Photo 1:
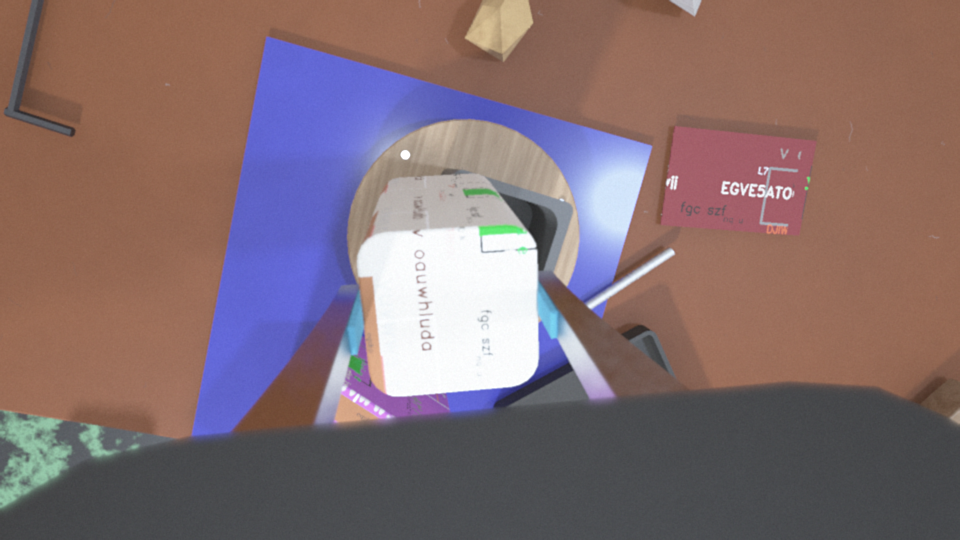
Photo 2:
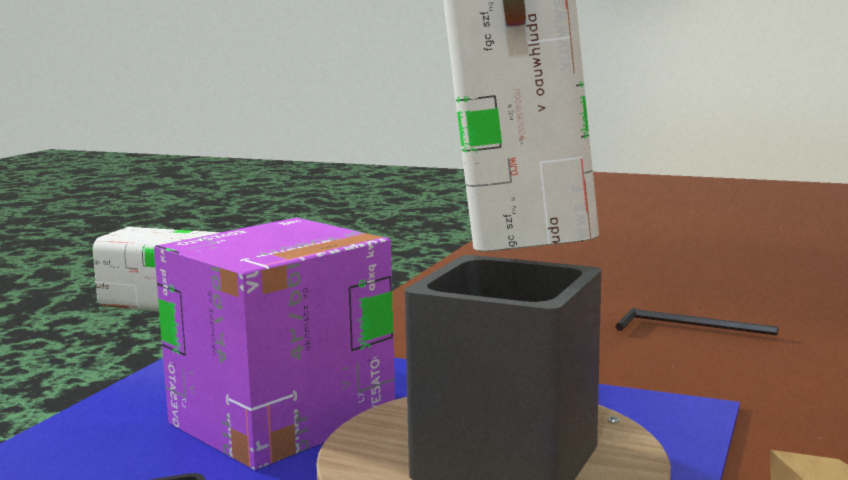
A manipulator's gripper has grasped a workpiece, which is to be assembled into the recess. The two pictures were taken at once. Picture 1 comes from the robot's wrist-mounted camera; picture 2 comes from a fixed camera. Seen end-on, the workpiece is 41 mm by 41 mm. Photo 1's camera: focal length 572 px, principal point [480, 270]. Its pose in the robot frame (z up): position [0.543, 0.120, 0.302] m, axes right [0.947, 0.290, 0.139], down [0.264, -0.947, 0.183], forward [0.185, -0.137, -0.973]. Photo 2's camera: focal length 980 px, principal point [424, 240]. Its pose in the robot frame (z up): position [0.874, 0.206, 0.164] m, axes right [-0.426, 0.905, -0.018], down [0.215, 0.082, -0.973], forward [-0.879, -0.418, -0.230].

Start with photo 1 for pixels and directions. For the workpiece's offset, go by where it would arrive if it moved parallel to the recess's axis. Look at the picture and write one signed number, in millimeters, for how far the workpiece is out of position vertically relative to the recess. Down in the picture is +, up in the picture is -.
-8.4 mm
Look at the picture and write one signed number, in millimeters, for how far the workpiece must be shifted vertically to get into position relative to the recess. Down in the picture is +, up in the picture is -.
+8.4 mm
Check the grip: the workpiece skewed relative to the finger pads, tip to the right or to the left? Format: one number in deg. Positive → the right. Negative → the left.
0
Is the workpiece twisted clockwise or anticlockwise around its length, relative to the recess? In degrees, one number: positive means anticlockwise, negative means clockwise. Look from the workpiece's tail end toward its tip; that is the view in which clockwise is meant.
20
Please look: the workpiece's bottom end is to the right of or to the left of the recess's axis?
left
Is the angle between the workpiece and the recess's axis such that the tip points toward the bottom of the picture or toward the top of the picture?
up
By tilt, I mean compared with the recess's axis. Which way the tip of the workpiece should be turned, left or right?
It should be turned to the left.
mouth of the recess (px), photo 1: [498, 247]
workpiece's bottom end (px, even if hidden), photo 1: [439, 230]
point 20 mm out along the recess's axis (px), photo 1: [507, 255]
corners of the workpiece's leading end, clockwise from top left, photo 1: [380, 179], [490, 173], [494, 276], [390, 284]
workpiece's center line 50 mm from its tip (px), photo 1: [445, 269]
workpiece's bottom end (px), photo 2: [535, 235]
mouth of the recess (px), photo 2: [506, 279]
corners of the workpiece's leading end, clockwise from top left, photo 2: [478, 231], [589, 218], [599, 239], [474, 253]
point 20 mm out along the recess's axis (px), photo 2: [506, 218]
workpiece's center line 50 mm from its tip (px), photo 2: [518, 87]
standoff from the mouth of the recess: 0.91 cm
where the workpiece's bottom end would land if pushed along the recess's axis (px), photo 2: [534, 260]
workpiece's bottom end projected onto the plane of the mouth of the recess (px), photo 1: [437, 227]
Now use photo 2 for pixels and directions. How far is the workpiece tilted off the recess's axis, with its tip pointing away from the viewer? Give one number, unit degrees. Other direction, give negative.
-2
